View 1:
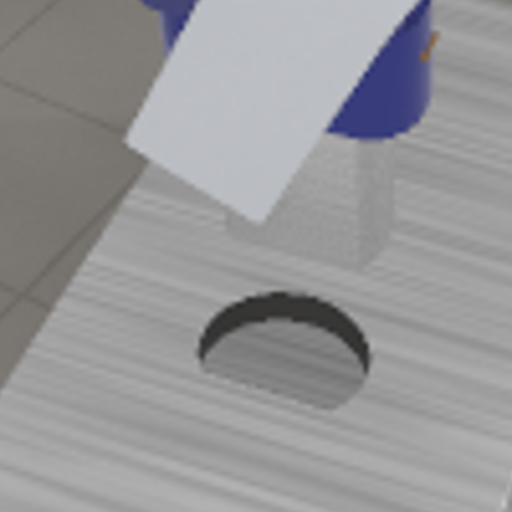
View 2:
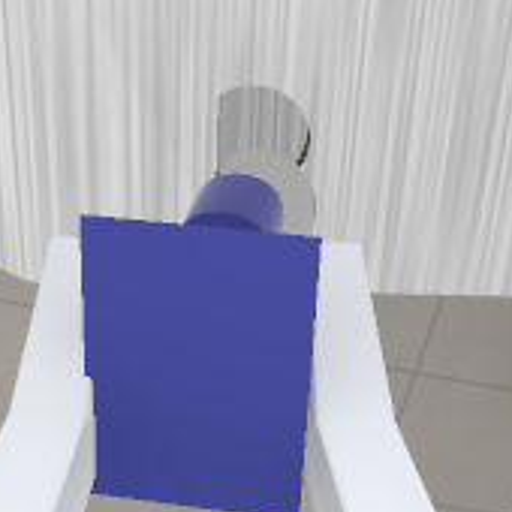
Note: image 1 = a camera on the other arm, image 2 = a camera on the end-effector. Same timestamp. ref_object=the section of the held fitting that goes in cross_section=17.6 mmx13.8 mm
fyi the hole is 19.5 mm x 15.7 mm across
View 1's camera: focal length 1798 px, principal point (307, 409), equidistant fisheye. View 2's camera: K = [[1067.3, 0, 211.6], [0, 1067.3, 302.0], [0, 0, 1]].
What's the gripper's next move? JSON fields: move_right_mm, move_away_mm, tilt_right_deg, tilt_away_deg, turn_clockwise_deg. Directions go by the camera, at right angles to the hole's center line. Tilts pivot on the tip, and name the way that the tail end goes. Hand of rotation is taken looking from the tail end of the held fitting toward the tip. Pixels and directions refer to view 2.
{"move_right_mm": -0.4, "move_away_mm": -1.8, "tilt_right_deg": 9, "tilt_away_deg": 4, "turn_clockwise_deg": 0}
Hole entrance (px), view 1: (284, 354)
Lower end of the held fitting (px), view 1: (311, 221)
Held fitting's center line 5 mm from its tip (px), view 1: (308, 191)
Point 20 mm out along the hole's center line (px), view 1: (292, 225)
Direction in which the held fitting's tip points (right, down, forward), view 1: [0.05, 0.53, 0.84]
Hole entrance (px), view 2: (252, 140)
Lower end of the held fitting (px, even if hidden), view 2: (259, 202)
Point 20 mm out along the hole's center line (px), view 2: (255, 190)
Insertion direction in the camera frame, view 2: [0.00, -0.50, 0.86]
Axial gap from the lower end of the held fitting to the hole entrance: 20.6 mm
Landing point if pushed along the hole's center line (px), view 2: (255, 150)
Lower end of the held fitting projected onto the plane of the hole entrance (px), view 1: (301, 355)
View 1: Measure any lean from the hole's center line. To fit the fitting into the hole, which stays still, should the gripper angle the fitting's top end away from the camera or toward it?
Angle the top end 9 degrees away from the camera.
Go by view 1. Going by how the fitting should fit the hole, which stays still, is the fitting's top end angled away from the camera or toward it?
The top end is angled 9 degrees toward the camera.
